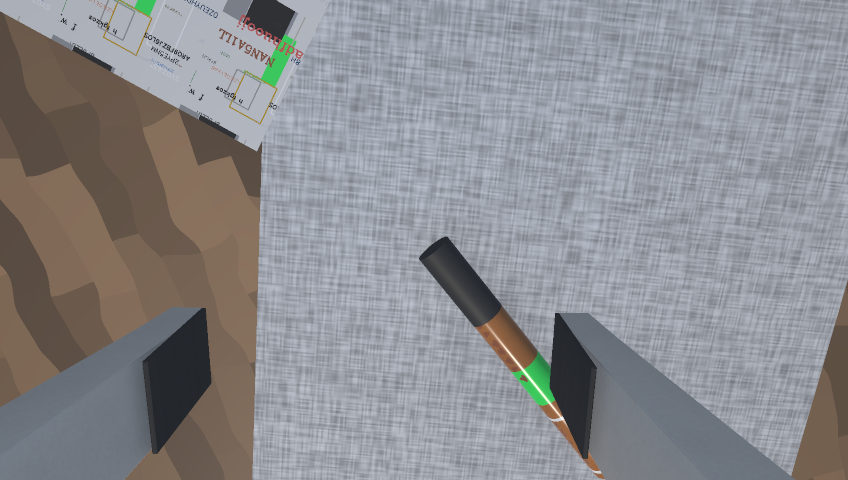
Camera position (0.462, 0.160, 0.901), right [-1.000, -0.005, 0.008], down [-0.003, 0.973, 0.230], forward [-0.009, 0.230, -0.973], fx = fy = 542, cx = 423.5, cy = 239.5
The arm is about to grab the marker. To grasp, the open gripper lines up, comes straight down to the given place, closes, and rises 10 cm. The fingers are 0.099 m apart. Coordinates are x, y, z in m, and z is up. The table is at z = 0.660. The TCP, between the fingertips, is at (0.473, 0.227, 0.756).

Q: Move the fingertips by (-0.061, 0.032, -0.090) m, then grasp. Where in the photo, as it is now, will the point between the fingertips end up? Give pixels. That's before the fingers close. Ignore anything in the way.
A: (526, 330)

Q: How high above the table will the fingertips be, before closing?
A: 0.006 m

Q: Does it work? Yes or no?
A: Yes

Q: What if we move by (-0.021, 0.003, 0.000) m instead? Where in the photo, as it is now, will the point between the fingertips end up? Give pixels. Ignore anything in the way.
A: (453, 357)

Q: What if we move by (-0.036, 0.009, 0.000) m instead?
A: (504, 376)

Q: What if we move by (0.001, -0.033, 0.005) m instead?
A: (375, 240)

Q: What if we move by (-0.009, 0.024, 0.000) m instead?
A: (412, 423)
